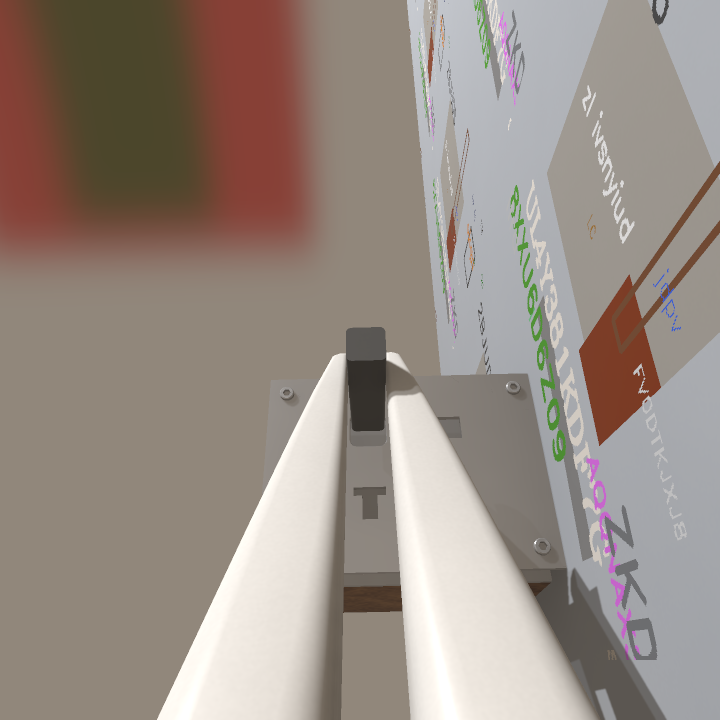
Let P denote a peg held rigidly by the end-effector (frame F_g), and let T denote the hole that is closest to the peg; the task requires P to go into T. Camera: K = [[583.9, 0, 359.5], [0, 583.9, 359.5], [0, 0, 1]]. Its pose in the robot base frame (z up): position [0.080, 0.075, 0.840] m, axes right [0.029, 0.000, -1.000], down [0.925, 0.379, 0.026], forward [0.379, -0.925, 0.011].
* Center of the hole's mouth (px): (368, 429)
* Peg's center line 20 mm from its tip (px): (366, 380)
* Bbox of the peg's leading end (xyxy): [351, 401, 384, 431]
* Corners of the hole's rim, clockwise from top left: (350, 414), (385, 413), (386, 445), (350, 446)
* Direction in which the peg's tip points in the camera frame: [0.02, 0.54, 0.84]
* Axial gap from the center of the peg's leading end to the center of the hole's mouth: 8.6 mm
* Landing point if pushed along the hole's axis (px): (368, 429)
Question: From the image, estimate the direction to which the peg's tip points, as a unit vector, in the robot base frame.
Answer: [0.82, -0.57, 0.00]
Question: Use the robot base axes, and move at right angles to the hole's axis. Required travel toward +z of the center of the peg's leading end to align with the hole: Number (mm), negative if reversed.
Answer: 0.0
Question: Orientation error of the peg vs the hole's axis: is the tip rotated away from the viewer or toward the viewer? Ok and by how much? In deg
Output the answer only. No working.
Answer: 0.0°
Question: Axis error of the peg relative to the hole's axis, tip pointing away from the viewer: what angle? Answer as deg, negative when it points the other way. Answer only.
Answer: 0.0
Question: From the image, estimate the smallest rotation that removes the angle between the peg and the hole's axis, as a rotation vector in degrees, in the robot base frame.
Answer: [0, 0, 0]
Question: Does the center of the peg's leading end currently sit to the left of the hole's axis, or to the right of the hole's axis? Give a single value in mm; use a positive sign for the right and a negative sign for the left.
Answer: 0.0
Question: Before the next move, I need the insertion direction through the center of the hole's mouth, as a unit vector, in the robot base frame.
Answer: [0.82, -0.57, 0.00]
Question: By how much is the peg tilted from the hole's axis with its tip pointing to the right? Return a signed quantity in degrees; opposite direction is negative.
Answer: 0.0
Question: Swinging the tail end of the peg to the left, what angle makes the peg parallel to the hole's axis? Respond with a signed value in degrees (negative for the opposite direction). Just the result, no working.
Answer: 0.0
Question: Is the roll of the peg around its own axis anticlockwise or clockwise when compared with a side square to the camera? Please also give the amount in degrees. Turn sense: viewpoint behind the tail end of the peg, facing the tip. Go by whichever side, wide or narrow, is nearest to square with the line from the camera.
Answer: 0.0°
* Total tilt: 0.0°
